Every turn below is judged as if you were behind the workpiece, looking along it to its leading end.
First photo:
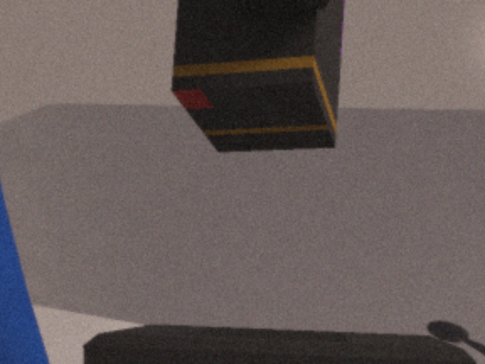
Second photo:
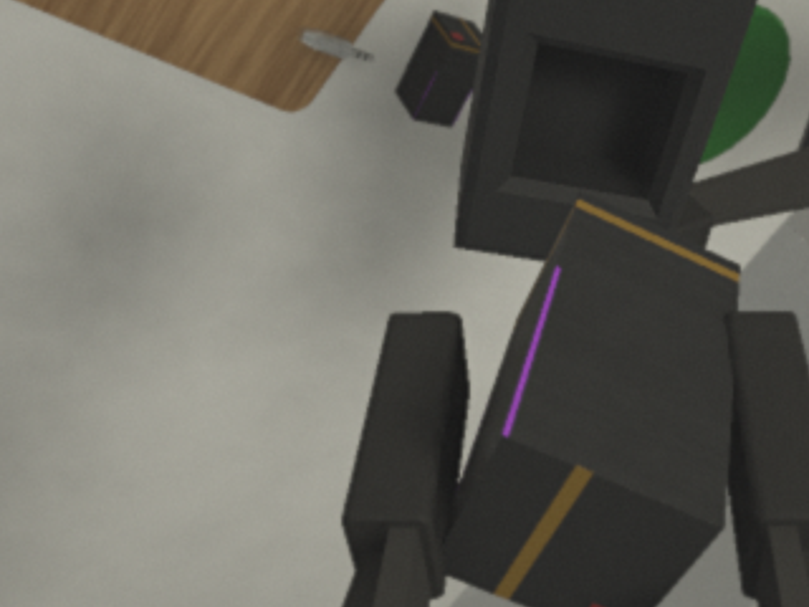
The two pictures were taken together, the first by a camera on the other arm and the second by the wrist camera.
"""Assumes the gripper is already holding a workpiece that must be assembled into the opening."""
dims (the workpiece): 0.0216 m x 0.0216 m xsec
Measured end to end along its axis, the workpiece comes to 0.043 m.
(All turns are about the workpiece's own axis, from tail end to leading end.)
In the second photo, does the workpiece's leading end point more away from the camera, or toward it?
away
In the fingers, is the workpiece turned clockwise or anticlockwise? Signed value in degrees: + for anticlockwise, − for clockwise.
-24.0
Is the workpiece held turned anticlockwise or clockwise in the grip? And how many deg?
24.0° clockwise
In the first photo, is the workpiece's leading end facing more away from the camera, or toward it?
toward
